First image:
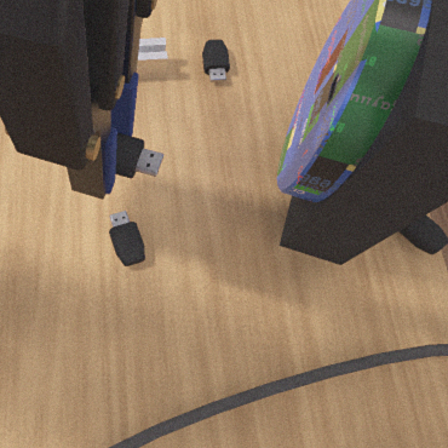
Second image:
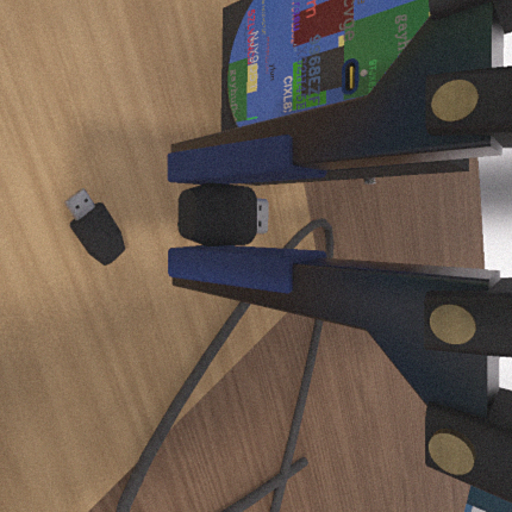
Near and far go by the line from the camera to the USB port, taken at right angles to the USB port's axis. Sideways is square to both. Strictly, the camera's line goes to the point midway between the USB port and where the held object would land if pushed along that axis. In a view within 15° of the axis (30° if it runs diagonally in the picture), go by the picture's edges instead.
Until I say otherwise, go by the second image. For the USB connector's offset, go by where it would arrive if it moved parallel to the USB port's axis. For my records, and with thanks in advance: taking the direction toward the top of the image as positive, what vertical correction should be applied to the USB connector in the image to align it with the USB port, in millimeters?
+41 mm
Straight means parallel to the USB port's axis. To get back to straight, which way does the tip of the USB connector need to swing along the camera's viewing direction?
Away from the camera
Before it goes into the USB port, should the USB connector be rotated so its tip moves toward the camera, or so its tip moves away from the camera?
It should be rotated so its tip moves away from the camera.
